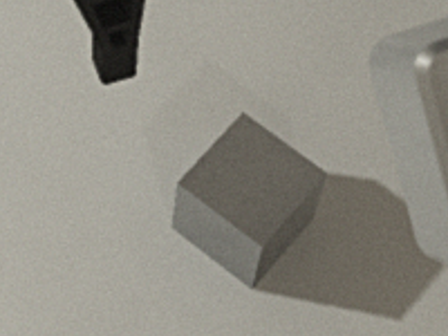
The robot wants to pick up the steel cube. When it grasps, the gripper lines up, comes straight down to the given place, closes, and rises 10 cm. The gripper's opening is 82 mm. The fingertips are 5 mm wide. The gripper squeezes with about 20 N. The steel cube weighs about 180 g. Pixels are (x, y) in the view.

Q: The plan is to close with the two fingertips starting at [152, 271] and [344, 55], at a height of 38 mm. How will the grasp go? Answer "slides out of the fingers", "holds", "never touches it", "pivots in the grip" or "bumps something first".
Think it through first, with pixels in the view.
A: Way in: clear.
Between the pads: nothing. They close 10 mm short of it.
Answer: never touches it
